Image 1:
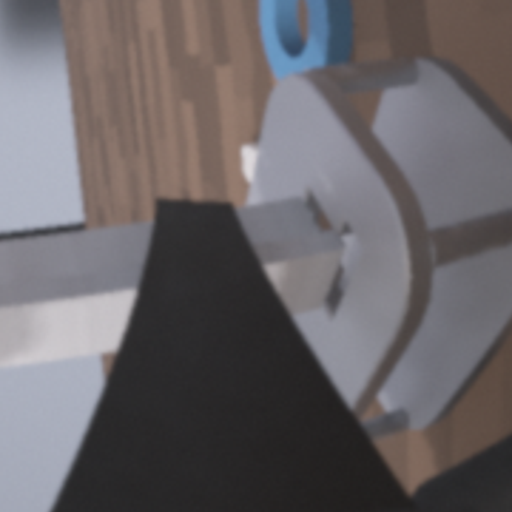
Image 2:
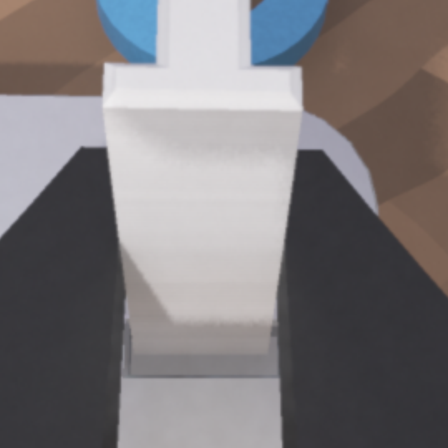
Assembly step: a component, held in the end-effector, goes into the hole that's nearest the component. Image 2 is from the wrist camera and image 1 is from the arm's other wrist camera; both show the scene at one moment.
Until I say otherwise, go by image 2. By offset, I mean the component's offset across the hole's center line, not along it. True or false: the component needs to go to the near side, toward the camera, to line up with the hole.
True
